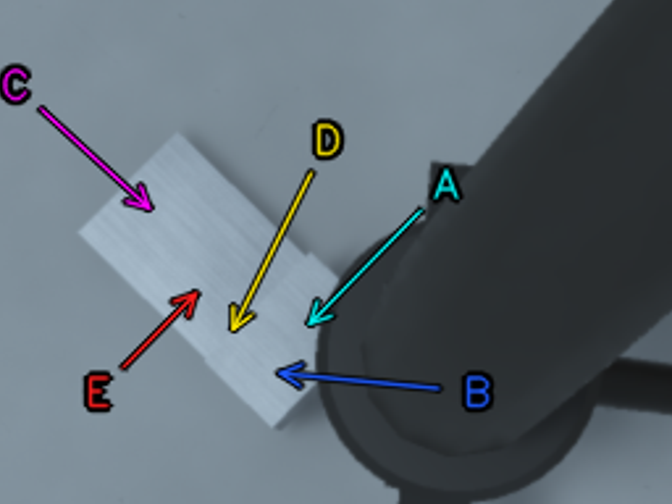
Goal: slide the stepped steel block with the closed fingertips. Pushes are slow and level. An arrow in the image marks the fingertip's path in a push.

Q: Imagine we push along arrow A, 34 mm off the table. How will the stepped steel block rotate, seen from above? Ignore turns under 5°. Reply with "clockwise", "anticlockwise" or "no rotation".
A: clockwise
